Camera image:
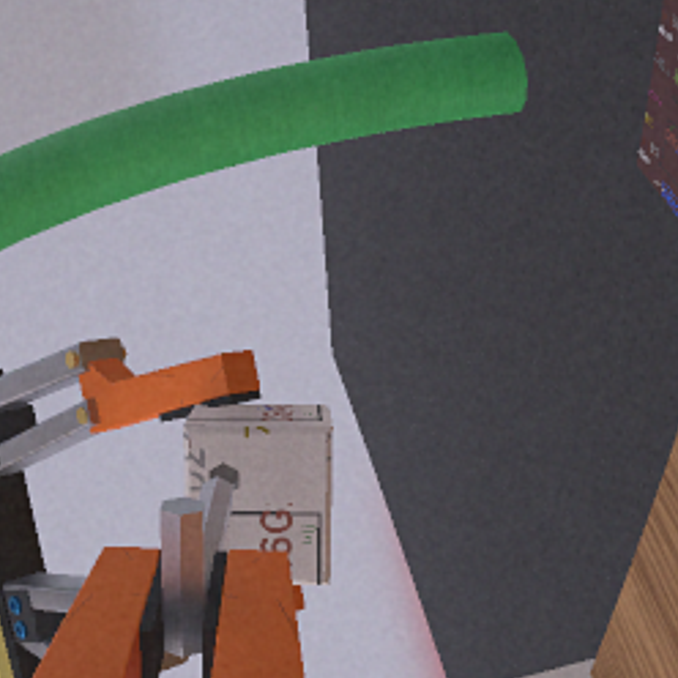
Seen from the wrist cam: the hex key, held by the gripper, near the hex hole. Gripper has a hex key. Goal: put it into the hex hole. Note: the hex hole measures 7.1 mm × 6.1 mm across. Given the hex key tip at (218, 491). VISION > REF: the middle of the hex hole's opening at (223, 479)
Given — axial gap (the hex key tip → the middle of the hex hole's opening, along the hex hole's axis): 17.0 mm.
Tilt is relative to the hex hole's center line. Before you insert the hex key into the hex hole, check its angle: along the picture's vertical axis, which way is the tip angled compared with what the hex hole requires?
Up

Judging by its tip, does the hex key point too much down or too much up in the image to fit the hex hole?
up

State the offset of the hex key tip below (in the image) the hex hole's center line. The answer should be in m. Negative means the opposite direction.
-0.0020

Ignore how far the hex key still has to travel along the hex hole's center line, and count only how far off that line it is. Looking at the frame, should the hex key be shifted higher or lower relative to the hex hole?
Lower

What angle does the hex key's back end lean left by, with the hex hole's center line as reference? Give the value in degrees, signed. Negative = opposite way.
1

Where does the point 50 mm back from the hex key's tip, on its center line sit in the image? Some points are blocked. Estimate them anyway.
(186, 619)

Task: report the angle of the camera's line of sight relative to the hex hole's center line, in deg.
15°

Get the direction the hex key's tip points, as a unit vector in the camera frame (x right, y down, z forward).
[0.02, -0.46, 0.89]

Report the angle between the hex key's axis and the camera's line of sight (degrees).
22°

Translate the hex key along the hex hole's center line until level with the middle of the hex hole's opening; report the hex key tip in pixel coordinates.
(224, 469)

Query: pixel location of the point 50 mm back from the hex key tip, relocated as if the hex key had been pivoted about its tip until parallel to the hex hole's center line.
(190, 586)
